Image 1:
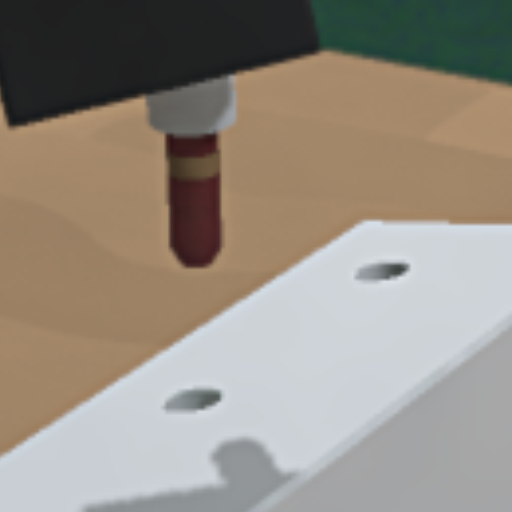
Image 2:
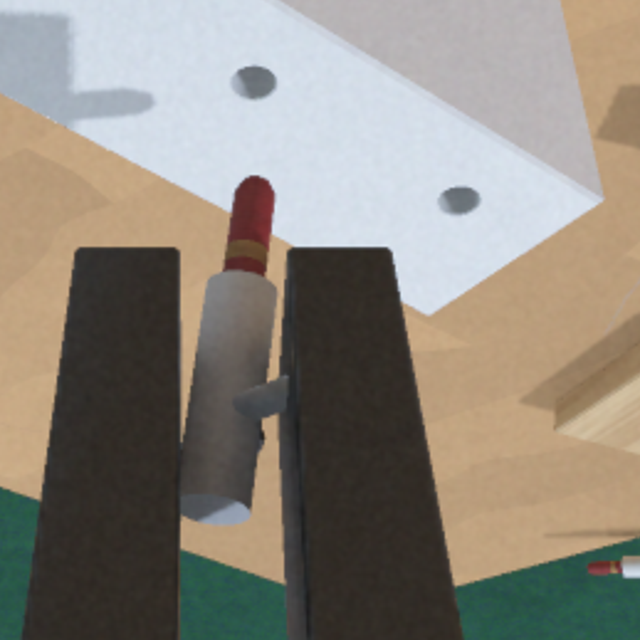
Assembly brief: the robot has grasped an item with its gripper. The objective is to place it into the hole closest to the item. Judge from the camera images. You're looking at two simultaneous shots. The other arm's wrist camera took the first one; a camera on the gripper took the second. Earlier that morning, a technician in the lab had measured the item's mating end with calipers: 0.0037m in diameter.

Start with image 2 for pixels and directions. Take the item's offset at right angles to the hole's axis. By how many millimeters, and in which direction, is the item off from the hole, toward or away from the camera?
2.2 mm away from the camera
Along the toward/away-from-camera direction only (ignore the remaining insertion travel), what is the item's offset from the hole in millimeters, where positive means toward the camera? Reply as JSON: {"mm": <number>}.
{"mm": -2.2}
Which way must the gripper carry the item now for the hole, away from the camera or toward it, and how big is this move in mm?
Toward the camera, 2.2 mm.
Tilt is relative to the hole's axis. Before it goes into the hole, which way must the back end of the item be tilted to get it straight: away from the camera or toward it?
The back end must be tilted 7° toward the camera.
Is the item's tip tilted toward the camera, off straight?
Yes.
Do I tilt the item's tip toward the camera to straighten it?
No.
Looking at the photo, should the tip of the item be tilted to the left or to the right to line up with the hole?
To the left.
